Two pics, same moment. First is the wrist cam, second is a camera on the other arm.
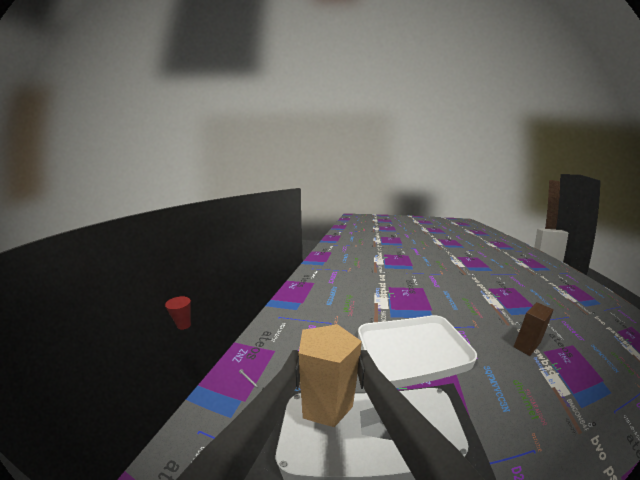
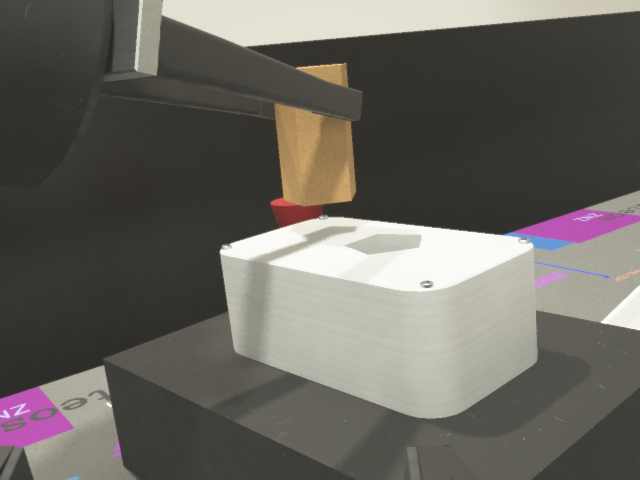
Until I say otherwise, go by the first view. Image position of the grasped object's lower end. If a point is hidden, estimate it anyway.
[325, 407]

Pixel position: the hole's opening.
[381, 421]

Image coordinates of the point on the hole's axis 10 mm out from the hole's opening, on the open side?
[383, 412]

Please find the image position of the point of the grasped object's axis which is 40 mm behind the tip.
[327, 357]

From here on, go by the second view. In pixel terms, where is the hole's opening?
[385, 243]

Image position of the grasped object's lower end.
[322, 197]

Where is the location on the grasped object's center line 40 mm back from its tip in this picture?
[313, 93]

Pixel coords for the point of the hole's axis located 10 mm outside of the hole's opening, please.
[383, 216]

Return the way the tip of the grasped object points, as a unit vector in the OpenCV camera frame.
[0.09, 0.97, 0.25]

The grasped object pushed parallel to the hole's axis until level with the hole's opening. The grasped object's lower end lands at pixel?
[326, 232]

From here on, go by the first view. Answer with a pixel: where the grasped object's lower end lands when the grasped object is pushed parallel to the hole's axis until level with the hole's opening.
[325, 419]

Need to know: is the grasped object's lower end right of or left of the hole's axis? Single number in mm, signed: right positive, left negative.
-33.4

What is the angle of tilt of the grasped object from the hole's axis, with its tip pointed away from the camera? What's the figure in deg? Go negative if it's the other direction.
-1

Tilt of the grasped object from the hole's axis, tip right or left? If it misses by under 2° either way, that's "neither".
neither

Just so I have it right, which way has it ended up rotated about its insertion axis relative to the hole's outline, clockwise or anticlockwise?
Anticlockwise

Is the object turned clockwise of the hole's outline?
No.
